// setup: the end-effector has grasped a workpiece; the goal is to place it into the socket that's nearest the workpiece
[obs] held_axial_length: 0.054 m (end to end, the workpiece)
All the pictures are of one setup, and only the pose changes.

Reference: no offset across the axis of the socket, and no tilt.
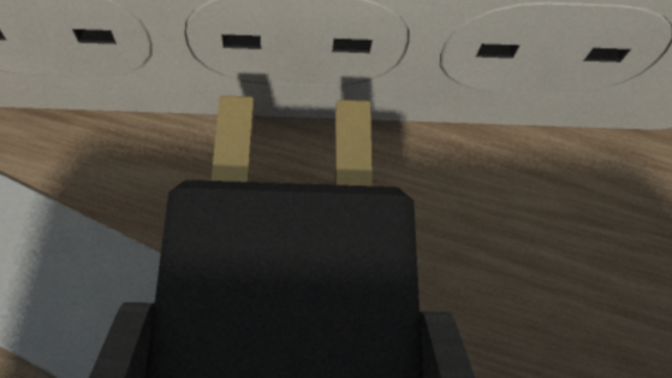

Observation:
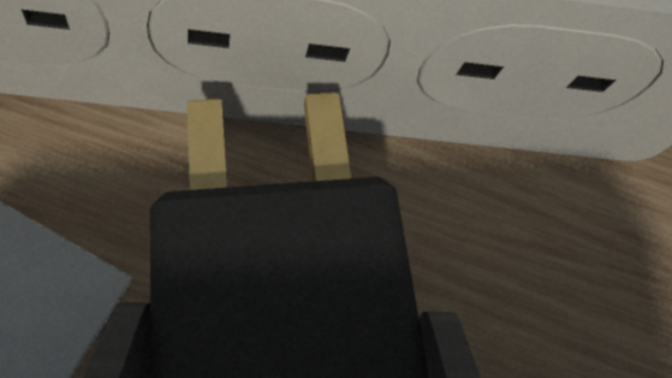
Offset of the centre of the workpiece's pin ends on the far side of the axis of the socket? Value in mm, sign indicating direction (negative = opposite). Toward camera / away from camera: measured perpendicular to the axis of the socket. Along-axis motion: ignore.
7.6
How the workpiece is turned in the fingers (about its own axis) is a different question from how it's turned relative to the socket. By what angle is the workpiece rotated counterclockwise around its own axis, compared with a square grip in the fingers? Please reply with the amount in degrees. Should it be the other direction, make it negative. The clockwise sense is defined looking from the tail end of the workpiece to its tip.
-4.8
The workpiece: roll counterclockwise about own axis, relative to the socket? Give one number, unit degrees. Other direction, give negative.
1.2
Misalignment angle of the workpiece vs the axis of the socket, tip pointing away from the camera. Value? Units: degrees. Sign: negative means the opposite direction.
-0.4

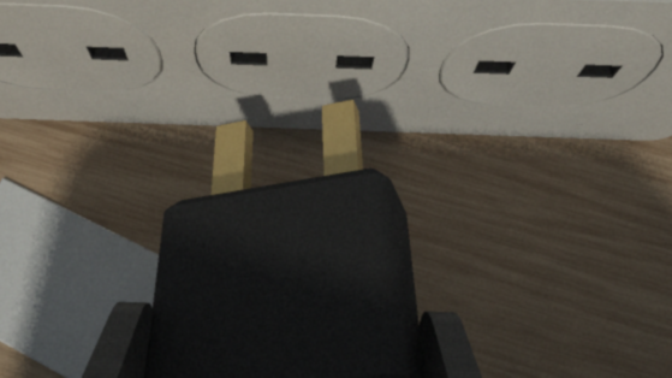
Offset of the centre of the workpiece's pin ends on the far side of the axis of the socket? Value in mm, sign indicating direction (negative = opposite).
-0.4
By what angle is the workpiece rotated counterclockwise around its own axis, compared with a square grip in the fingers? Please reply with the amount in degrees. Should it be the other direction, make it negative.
19.6
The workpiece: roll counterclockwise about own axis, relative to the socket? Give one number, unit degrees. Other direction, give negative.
19.5
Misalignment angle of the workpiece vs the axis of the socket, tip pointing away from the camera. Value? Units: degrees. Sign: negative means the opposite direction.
9.0

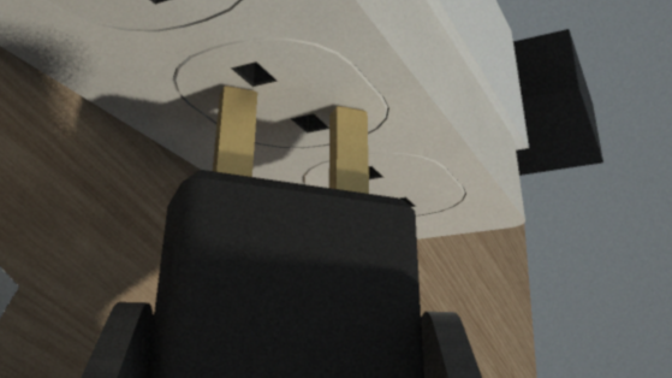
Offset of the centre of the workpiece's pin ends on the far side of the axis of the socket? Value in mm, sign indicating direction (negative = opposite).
-0.3
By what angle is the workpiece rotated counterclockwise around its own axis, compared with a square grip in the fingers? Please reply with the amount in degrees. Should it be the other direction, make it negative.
-17.6
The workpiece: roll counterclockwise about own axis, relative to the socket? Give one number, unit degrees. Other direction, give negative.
43.3
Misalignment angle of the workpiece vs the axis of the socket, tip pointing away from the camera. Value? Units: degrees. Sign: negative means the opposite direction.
-1.3
